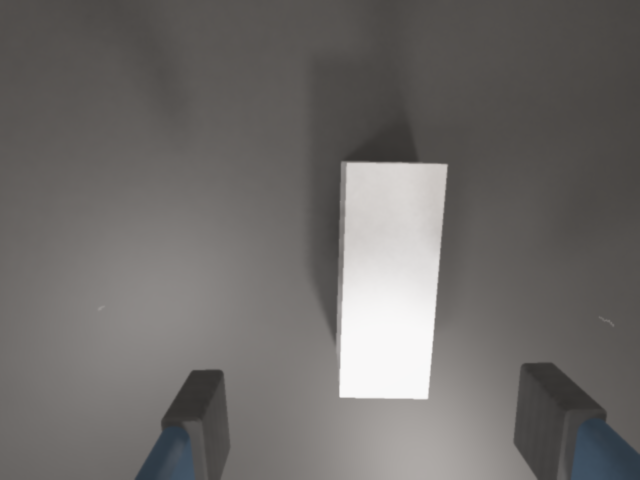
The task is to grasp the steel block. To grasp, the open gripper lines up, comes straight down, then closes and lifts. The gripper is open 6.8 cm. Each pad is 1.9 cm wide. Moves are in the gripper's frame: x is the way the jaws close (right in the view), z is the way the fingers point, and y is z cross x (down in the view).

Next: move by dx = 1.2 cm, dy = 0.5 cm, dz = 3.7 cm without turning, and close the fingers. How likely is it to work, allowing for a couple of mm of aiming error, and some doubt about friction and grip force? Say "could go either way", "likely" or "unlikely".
could go either way
